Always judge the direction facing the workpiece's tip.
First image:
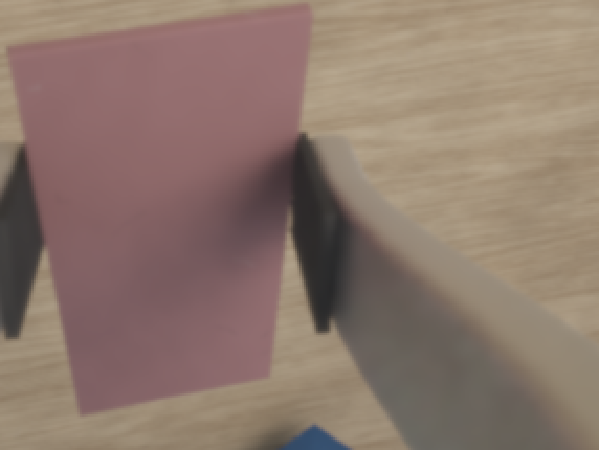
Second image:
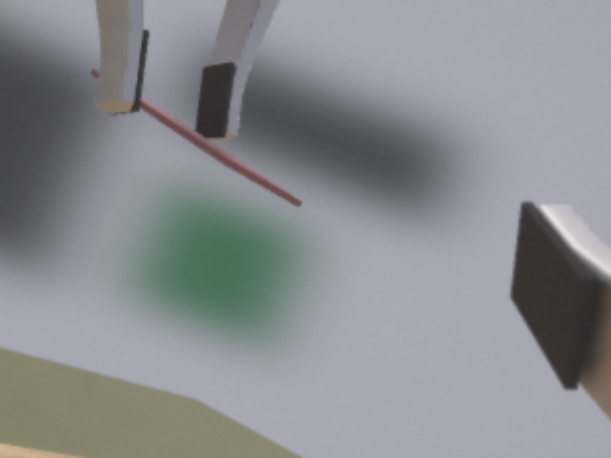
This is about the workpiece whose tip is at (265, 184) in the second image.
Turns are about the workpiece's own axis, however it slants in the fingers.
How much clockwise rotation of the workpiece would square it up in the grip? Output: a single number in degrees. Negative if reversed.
-11.6
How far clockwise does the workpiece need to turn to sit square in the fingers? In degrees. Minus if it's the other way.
-11.6
